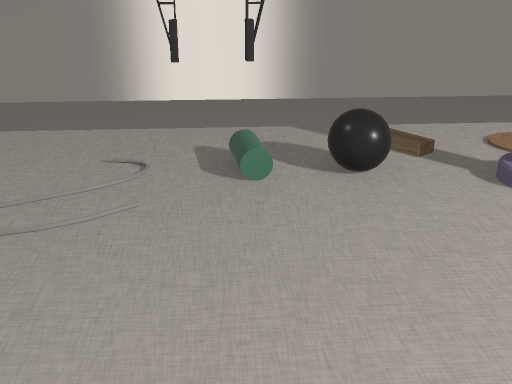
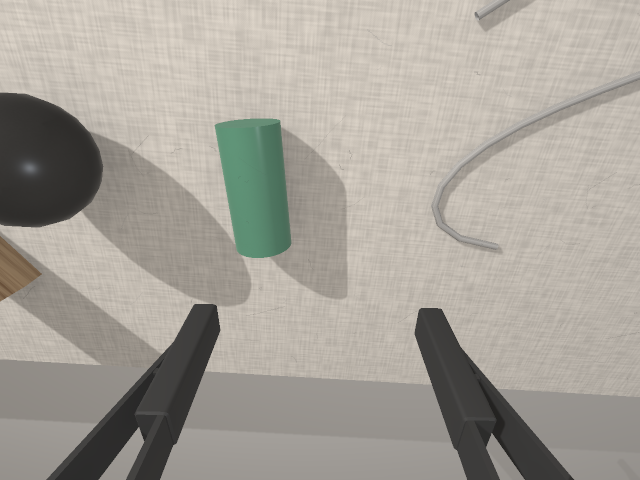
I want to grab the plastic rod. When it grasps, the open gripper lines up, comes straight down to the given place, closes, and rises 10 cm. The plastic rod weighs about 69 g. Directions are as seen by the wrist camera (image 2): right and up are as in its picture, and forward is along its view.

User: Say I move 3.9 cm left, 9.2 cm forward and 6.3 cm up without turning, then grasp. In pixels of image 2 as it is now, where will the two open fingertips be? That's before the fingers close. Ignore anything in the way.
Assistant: (200, 184) and (312, 186)

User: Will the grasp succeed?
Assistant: Yes.

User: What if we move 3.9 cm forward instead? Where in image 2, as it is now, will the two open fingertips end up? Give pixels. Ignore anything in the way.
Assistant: (243, 298) and (392, 301)

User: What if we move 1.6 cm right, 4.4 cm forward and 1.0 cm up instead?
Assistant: (279, 277) and (423, 279)
